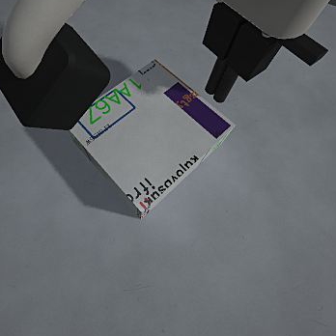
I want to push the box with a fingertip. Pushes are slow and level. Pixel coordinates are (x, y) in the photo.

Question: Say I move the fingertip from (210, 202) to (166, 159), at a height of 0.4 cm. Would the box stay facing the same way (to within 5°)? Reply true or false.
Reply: true
